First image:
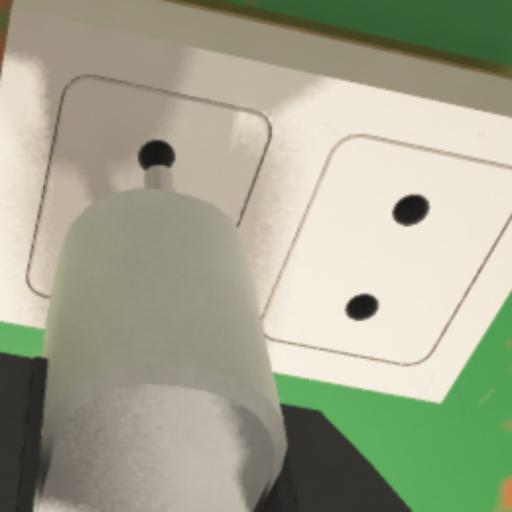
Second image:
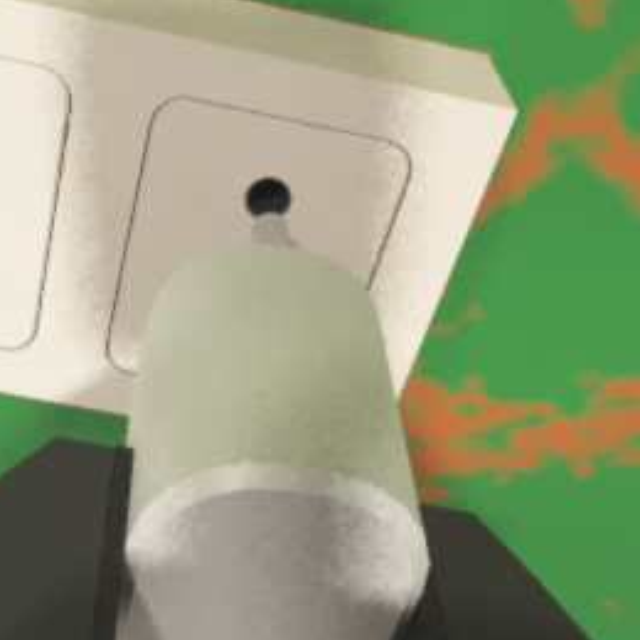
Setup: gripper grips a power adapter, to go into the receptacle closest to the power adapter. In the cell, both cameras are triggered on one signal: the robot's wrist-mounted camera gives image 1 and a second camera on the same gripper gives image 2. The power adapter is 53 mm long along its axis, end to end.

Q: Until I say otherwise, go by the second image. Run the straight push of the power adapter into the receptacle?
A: Yes. It's lined up and straight, so slide it straight in.
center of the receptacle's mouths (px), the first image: (141, 211)
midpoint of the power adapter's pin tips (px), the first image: (142, 232)
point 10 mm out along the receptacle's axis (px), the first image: (142, 244)
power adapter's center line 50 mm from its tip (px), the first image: (151, 468)
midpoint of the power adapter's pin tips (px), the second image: (249, 297)
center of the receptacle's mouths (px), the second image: (248, 267)
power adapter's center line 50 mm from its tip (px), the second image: (260, 592)
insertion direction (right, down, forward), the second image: [0.04, -0.63, 0.78]
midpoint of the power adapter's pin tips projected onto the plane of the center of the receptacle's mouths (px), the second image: (248, 268)
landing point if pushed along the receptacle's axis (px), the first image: (141, 210)

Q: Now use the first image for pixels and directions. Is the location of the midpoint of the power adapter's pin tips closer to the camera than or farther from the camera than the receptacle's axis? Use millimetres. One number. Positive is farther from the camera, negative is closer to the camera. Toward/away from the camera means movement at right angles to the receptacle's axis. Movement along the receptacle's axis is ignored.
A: -0.2
